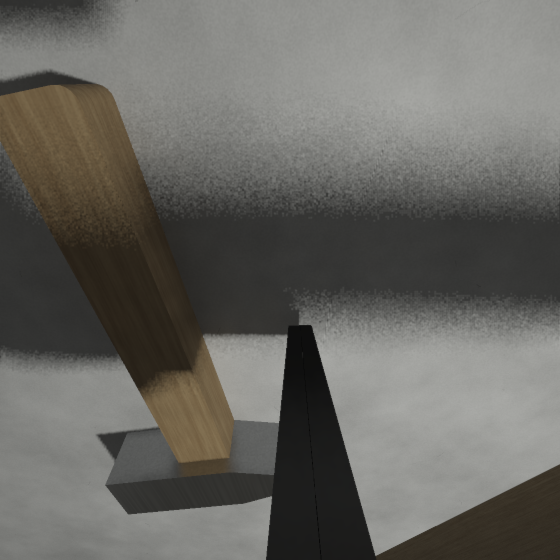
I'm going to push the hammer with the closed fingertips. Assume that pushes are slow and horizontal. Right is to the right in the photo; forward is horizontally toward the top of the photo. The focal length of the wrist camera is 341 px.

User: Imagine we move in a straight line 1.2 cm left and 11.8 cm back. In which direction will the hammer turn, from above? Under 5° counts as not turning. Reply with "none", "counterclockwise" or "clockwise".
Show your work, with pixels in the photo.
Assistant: The push goes from [299, 335] to [276, 477].
In the photo, it goes mostly down.
The center of mass is at [203, 454]. Projected to the push's height, it's at [205, 443].
The push's line passes right of the center of mass.
Pushing down, right of the center of mass, turns it clockwise.
Answer: clockwise
